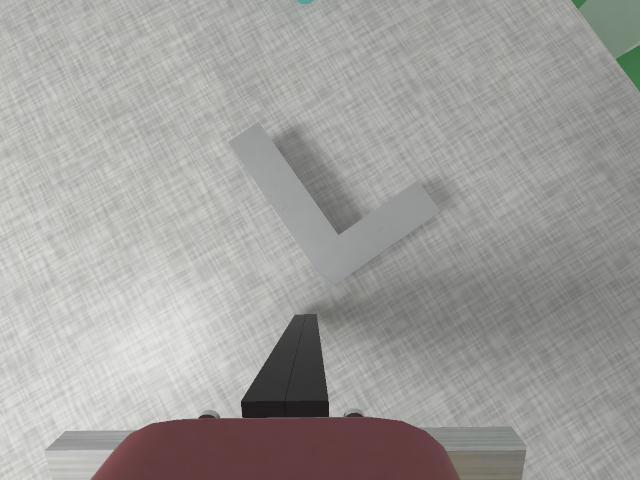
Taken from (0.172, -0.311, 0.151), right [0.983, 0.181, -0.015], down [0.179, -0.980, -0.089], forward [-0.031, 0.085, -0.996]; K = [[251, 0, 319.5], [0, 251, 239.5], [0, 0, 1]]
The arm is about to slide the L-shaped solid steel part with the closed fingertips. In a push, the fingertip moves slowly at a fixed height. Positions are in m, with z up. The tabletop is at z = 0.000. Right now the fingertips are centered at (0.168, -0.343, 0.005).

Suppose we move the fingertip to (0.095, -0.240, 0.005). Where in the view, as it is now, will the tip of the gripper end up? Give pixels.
(220, 125)

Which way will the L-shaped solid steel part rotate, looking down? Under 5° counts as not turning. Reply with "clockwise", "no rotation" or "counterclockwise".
no rotation

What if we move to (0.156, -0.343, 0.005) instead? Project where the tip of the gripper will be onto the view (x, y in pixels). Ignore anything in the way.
(285, 314)

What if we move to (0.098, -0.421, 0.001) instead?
(159, 431)

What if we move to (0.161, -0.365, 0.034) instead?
(278, 376)
